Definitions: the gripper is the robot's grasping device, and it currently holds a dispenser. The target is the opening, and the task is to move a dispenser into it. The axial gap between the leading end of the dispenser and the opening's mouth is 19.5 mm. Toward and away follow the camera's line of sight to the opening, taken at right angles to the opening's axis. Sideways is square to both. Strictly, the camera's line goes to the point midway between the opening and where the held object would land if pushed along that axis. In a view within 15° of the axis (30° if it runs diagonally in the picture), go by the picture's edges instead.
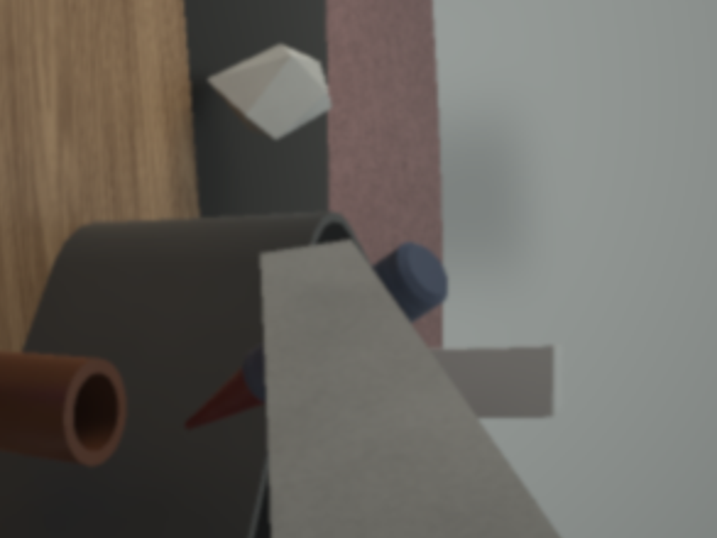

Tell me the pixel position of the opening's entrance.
(96, 412)
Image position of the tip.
(187, 425)
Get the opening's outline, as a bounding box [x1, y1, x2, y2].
[73, 372, 118, 451]
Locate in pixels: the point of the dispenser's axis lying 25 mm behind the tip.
(279, 369)
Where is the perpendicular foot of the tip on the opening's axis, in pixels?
(190, 421)
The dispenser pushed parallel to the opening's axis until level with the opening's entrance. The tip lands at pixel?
(94, 416)
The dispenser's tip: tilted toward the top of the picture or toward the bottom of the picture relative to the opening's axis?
Down
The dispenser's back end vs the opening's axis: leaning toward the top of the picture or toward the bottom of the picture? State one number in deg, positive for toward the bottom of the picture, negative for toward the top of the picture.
-23
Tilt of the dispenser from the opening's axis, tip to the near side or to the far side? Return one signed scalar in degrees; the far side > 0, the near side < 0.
+27
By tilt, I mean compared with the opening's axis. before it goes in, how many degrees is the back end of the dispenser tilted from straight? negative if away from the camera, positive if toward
+27°
